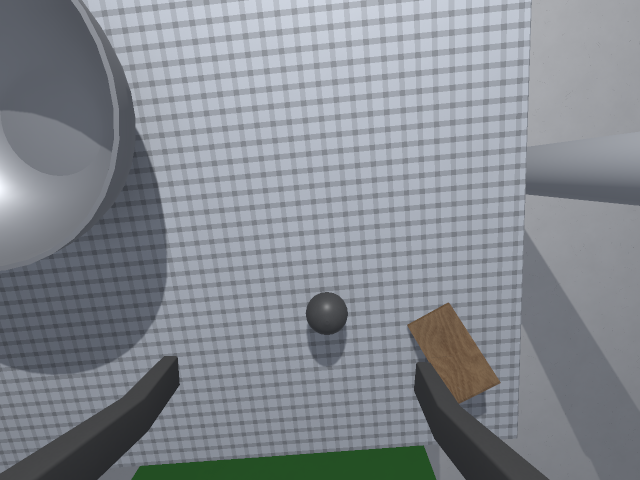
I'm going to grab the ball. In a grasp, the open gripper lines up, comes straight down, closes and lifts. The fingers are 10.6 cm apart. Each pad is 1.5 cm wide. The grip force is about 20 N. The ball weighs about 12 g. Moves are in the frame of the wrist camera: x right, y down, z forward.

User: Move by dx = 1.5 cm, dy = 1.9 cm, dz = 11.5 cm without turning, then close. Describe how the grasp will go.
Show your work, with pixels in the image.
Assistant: Open fingertips: [260, 335] and [391, 339]
Their height above the table: 2.2 cm
Way in: clear.
The fingers overlap it by 0.8 cm from their tips.
They meet a corner or a slope.
That's too steep for friction to hold.
Answer: It slips out as the fingers close.
